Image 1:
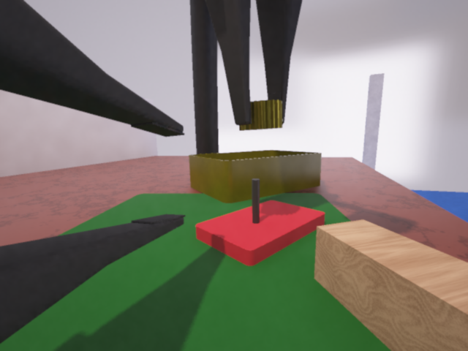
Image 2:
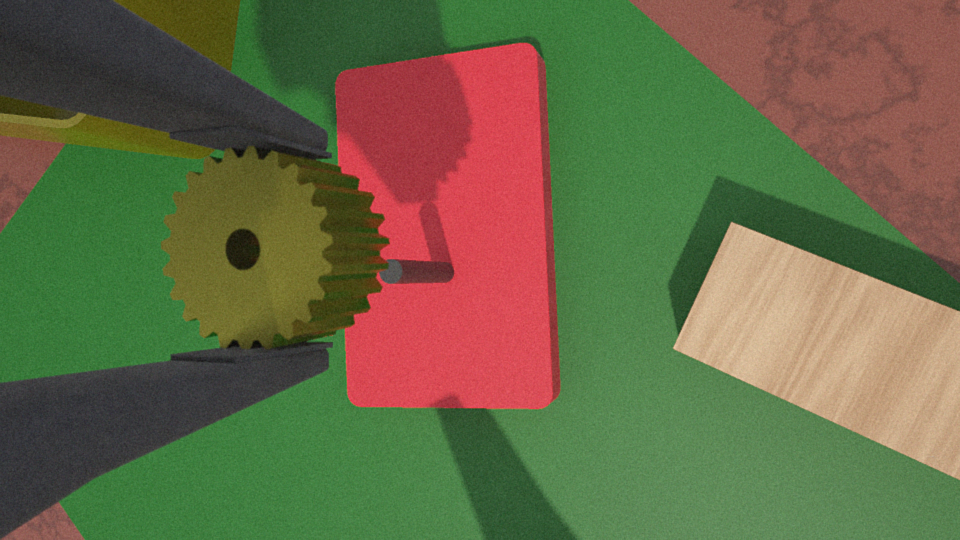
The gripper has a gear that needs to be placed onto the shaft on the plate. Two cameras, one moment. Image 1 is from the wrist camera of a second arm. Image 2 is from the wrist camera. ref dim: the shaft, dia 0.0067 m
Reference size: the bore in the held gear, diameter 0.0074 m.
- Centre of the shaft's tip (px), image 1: [255, 179]
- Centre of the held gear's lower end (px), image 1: [260, 129]
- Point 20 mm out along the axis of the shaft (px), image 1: [255, 156]
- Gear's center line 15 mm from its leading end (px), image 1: [260, 110]
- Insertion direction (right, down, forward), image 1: [0.02, 0.98, 0.19]
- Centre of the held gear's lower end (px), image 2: [310, 249]
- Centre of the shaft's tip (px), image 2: [390, 271]
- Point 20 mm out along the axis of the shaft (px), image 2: [353, 270]
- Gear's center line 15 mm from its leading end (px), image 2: [264, 249]
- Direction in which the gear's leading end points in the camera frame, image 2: [0.33, -0.03, 0.94]
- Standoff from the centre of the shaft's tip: 42 mm
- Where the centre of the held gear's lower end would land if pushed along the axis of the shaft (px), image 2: [397, 255]
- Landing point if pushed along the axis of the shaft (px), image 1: [260, 179]
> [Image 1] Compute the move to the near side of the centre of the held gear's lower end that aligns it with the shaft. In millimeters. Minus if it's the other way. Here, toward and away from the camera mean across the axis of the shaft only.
1
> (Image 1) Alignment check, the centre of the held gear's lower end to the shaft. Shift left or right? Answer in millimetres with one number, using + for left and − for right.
4
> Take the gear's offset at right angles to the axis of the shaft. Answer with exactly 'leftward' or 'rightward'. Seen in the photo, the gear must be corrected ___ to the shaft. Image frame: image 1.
leftward
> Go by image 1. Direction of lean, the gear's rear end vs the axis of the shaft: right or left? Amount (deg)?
2° left
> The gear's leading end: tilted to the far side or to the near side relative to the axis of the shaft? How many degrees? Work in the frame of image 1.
1° to the far side
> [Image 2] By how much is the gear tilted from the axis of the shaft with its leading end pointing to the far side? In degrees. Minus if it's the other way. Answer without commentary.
-1
